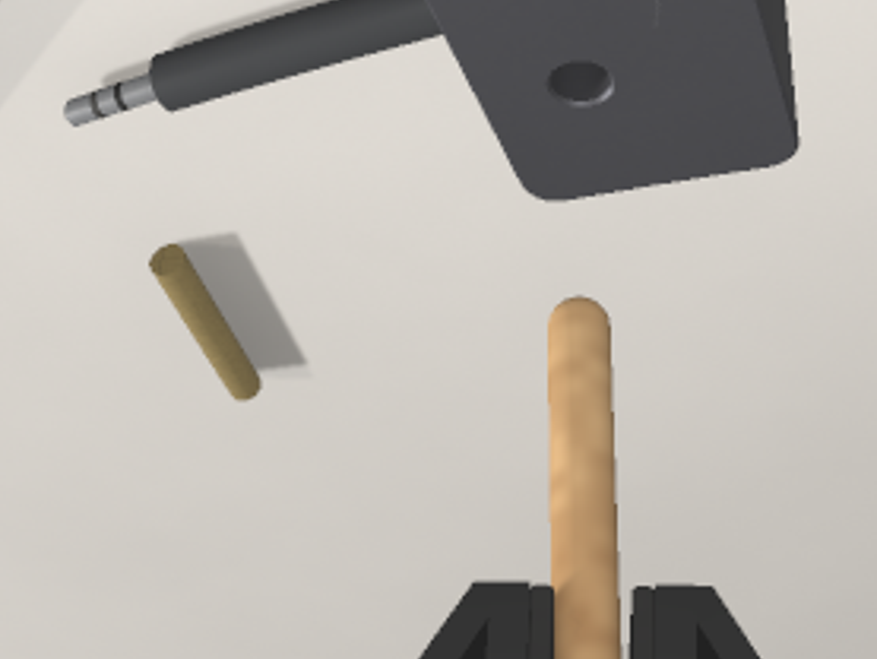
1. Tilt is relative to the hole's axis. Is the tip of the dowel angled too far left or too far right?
Too far left
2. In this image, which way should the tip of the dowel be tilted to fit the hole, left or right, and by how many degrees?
Right, 2 degrees
